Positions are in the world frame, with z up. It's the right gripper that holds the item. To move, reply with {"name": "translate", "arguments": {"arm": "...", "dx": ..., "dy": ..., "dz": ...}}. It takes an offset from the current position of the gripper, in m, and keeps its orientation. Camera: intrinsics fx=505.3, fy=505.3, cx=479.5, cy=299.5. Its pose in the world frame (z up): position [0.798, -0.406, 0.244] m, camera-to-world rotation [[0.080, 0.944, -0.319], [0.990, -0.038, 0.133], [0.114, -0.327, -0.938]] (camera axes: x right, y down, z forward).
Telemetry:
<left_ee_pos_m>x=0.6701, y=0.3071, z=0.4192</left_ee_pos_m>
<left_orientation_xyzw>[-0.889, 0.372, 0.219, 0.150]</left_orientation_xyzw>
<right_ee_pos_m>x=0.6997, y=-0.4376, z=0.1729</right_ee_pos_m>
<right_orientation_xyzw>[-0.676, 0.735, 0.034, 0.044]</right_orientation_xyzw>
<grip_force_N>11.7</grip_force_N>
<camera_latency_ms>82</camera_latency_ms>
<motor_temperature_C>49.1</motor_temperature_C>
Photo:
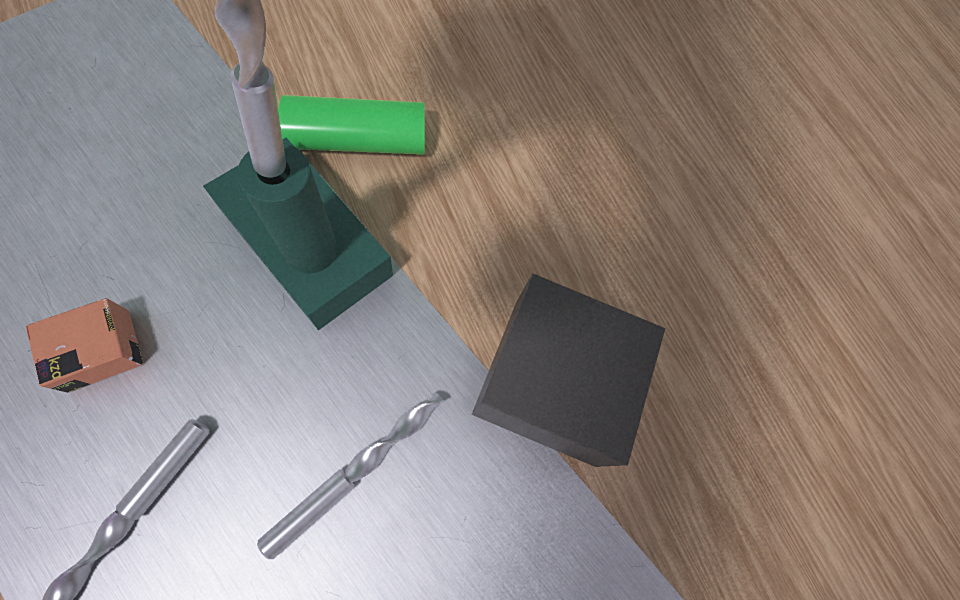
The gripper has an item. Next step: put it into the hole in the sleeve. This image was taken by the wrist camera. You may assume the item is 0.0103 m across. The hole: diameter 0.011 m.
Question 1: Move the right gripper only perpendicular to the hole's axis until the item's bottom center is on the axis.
{"name": "translate", "arguments": {"arm": "right", "dx": -0.0007, "dy": 0.0001, "dz": 0.0000}}
